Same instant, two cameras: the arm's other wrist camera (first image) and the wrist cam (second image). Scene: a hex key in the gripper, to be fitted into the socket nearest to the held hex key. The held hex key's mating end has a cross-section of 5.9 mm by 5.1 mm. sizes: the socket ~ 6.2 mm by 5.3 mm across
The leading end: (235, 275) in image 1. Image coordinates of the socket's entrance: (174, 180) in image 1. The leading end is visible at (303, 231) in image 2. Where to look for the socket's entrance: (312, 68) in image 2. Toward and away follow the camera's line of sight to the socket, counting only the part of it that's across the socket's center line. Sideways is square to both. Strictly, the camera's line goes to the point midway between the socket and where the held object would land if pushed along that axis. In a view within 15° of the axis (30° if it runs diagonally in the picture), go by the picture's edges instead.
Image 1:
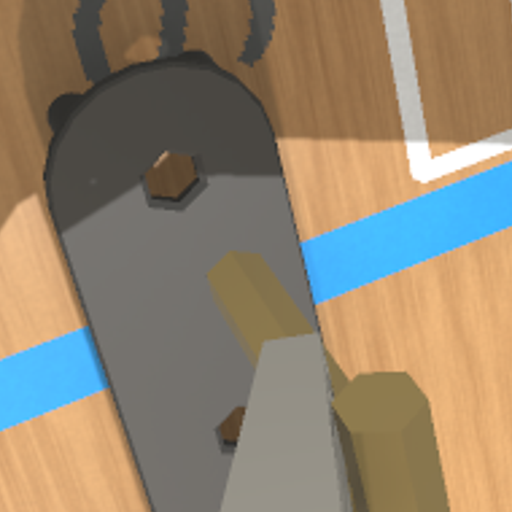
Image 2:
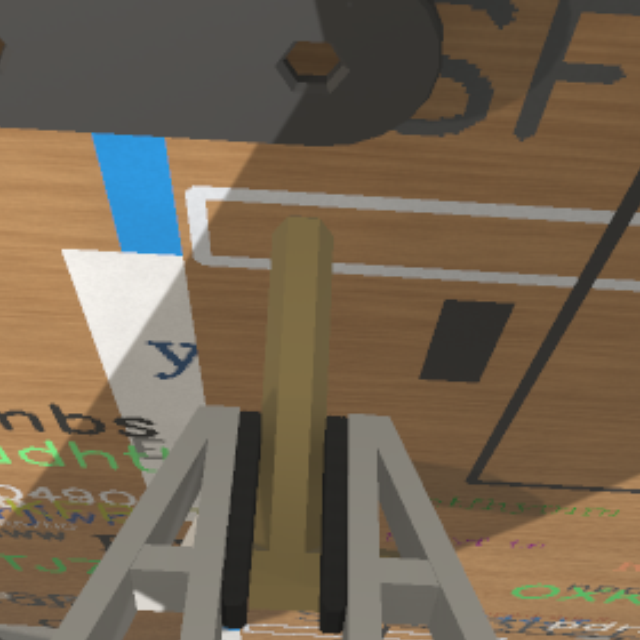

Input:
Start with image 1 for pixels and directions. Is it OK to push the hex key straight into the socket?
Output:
Yes. It's lined up and straight, so push it straight in.
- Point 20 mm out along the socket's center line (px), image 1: (237, 278)
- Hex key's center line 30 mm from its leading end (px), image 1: (380, 498)
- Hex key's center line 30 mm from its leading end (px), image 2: (288, 526)
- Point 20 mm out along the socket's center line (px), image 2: (303, 236)
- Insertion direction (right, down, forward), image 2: [0.05, -0.96, 0.29]
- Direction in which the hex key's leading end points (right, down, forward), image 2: [0.05, -0.96, 0.29]
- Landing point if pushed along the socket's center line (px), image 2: (312, 68)
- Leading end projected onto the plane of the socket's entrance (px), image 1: (174, 180)
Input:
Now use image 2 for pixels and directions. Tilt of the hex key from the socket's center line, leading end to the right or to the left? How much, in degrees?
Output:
0 degrees
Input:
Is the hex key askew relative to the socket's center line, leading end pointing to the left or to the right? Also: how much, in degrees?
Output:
0 degrees
